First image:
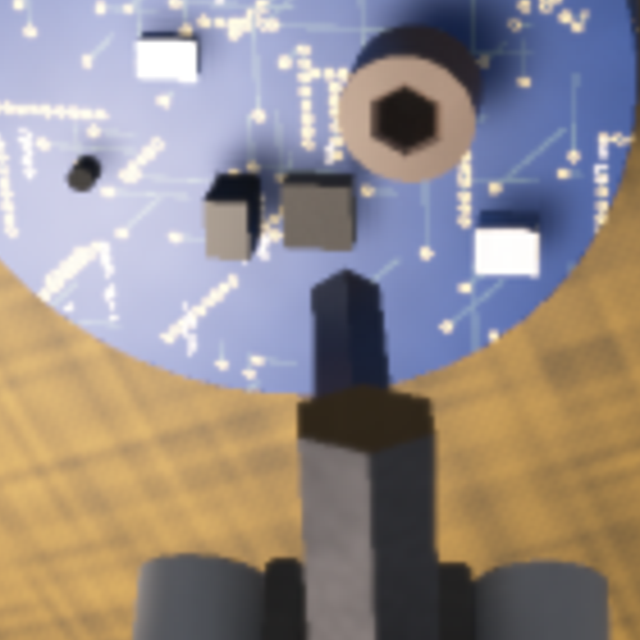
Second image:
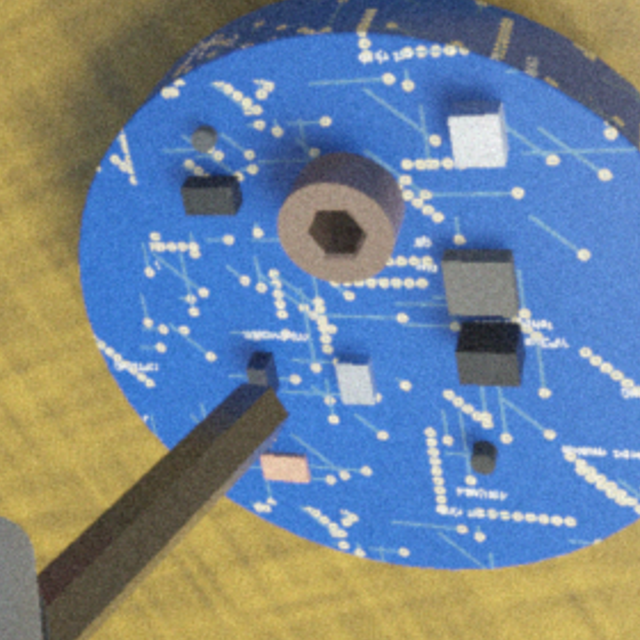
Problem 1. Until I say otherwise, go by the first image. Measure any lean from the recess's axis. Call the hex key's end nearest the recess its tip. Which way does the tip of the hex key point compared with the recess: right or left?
Left
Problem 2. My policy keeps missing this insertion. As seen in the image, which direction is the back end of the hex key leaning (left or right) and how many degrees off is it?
Right, 8 degrees
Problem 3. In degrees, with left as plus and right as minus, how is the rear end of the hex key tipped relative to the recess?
-8°
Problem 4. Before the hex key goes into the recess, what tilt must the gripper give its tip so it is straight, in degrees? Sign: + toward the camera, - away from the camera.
+11°
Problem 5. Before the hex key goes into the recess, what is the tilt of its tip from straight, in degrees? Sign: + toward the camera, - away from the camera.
-11°
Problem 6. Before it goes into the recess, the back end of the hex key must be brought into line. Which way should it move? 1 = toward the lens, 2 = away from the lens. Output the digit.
2
